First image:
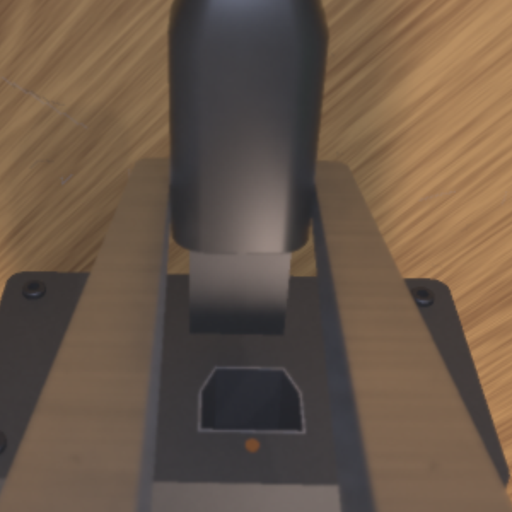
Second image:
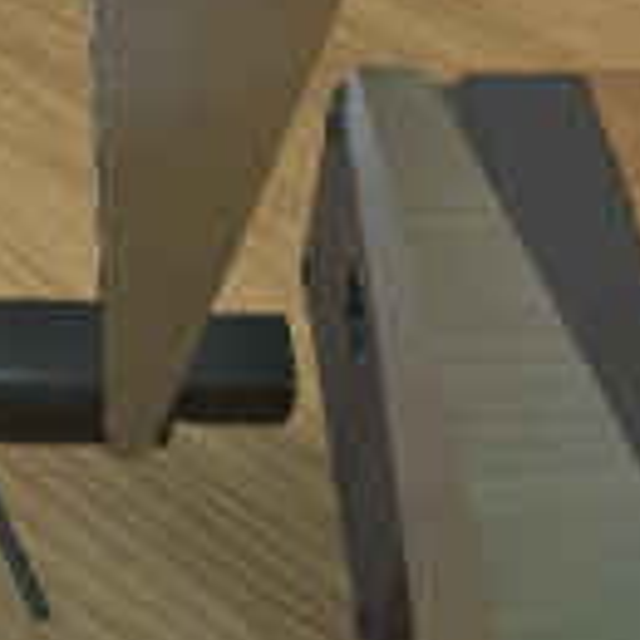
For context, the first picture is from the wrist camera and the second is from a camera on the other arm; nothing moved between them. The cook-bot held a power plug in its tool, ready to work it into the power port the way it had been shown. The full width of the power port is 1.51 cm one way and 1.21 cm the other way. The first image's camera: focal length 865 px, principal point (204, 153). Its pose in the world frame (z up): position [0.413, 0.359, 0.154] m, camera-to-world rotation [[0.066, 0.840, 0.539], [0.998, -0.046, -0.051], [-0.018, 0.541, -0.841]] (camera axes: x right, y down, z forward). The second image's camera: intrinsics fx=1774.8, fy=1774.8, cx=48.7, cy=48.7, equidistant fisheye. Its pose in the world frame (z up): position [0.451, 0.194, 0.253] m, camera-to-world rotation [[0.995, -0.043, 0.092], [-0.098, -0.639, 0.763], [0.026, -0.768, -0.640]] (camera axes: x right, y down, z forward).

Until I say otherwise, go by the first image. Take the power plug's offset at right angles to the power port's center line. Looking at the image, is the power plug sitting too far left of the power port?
Yes

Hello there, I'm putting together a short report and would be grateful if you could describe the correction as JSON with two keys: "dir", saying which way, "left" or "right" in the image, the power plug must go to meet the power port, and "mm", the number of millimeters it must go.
{"dir": "right", "mm": 2.9}

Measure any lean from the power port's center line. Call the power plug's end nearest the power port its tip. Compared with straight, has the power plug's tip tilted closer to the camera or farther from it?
Farther from the camera.

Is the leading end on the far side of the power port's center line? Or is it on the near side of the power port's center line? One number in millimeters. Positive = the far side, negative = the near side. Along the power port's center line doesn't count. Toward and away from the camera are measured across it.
10.0

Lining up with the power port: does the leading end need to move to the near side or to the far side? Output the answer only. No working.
Near side
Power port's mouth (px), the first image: (250, 398)
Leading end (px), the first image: (236, 308)
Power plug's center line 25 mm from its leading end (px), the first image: (241, 180)
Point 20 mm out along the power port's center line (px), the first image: (255, 300)
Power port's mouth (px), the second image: (355, 316)
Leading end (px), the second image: (288, 374)
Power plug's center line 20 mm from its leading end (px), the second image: (153, 373)
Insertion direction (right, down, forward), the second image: [1.00, 0.00, 0.04]
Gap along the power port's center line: 9.0 mm
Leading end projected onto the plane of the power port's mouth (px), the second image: (347, 373)
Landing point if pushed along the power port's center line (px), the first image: (234, 349)

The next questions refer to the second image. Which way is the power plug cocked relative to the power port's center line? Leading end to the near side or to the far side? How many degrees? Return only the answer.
1° to the far side

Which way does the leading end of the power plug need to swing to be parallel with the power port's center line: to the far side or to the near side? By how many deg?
1° to the near side
